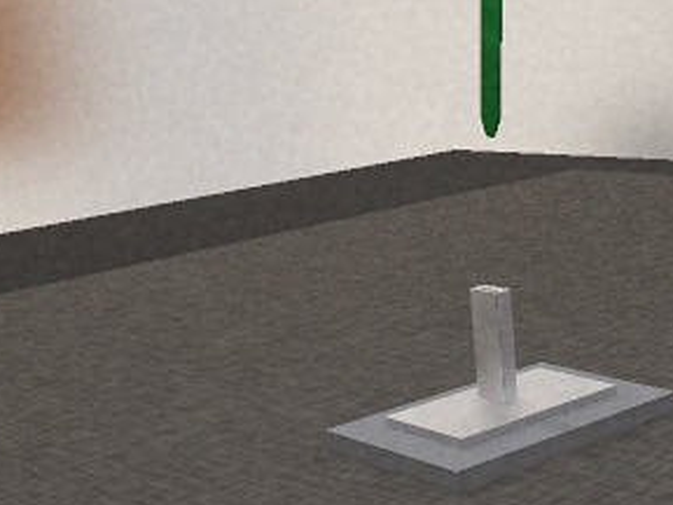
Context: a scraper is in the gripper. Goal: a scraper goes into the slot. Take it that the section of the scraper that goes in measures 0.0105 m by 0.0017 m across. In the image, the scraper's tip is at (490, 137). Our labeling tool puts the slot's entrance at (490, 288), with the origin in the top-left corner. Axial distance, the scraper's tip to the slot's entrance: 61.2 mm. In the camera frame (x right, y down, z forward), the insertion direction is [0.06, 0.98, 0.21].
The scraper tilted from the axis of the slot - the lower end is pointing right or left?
Left
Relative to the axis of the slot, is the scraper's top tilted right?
Yes
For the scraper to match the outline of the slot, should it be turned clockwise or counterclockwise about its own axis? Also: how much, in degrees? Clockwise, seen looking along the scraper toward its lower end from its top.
Can't tell exactly from this view: probably between 7° clockwise and 34° counterclockwise. A closer look or another angle would help.
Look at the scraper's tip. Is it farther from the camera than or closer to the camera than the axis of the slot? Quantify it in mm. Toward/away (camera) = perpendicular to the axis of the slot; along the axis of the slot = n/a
Can't tell exactly from this view: somewhere between 4.0 mm closer and 14.0 mm farther. A closer look or another angle would help.
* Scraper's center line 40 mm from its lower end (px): (491, 34)
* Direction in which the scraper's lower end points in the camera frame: [-0.02, 0.96, 0.29]
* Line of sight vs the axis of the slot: 78°
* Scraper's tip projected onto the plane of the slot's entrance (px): (500, 289)
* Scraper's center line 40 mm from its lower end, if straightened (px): (483, 34)
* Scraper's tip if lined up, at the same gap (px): (479, 137)
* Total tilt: 7°
